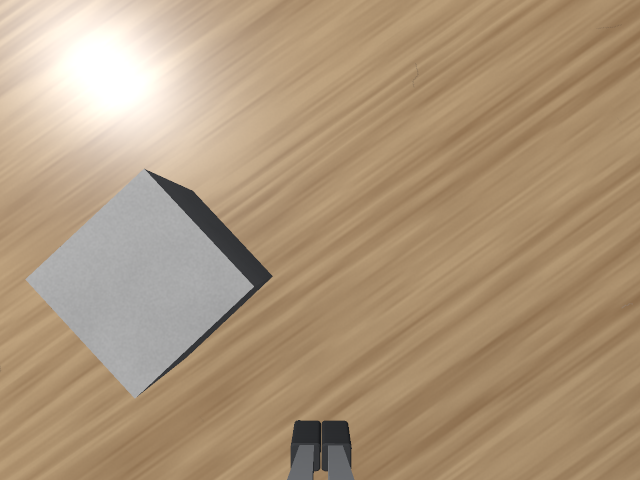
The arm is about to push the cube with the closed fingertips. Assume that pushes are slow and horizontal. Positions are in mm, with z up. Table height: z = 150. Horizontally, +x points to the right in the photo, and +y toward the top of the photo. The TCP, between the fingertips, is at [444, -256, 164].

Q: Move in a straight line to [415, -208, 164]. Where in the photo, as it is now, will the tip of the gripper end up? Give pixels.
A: [232, 281]

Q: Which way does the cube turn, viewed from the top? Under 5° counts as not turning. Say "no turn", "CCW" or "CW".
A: CCW
